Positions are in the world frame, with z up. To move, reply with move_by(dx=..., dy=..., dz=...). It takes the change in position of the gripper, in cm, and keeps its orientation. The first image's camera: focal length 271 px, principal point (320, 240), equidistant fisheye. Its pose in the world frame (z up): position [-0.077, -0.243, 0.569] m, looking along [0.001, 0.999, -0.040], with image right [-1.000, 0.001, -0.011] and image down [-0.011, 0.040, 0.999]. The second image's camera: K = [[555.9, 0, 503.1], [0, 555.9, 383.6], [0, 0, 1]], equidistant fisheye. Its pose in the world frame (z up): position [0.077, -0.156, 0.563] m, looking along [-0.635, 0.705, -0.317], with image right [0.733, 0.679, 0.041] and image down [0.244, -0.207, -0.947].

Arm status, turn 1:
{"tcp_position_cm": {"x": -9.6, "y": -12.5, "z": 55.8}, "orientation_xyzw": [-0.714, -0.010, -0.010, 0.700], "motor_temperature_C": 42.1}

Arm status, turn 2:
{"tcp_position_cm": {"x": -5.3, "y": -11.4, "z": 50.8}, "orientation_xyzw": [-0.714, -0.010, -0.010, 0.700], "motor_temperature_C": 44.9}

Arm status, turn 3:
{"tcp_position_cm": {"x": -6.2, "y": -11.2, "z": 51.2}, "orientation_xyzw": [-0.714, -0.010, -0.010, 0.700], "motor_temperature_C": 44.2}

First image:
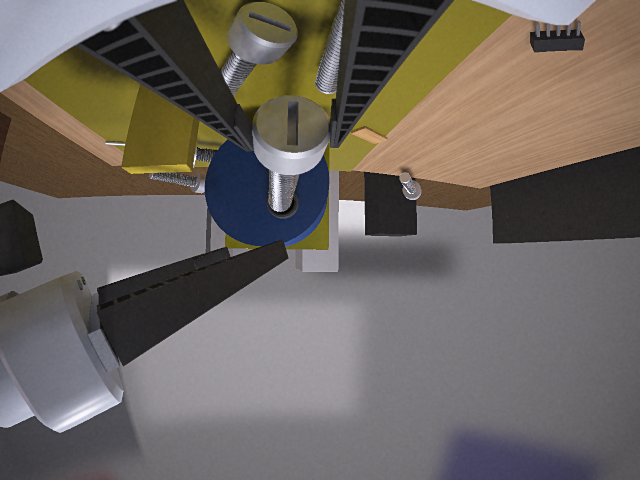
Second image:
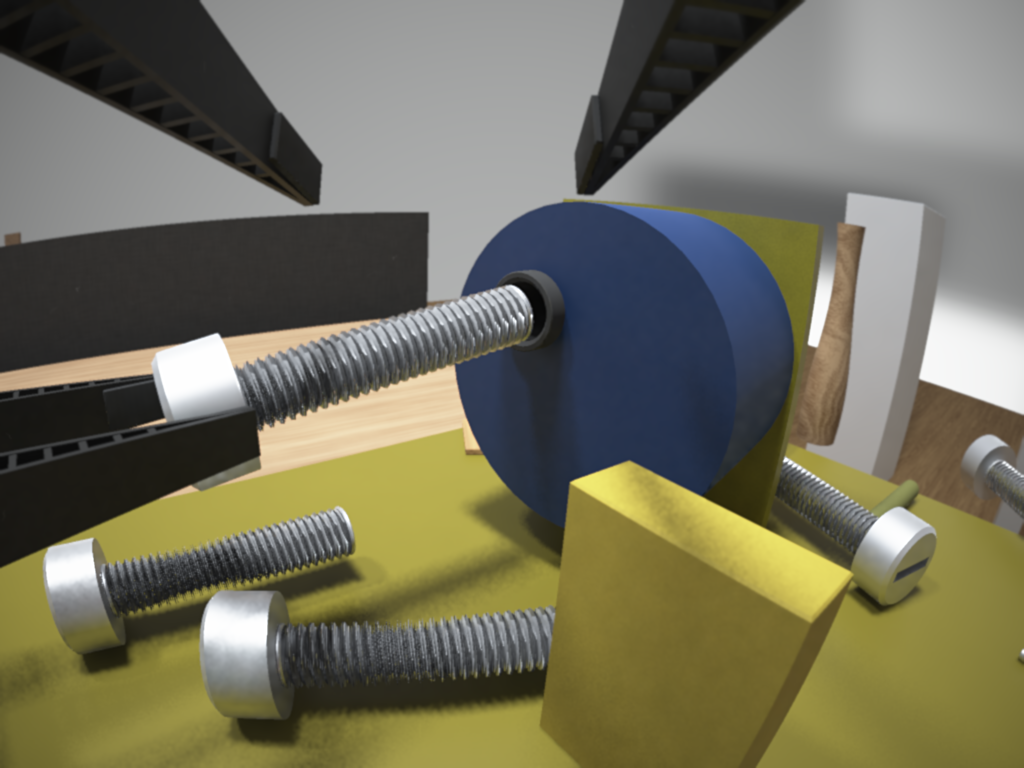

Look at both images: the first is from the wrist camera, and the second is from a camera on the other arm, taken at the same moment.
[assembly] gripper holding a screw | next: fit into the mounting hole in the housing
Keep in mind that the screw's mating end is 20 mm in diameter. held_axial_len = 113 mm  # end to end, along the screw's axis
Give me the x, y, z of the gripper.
{"x": -6.2, "y": -11.2, "z": 51.2}
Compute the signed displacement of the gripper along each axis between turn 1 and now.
{"x": 3.4, "y": 1.3, "z": -4.6}
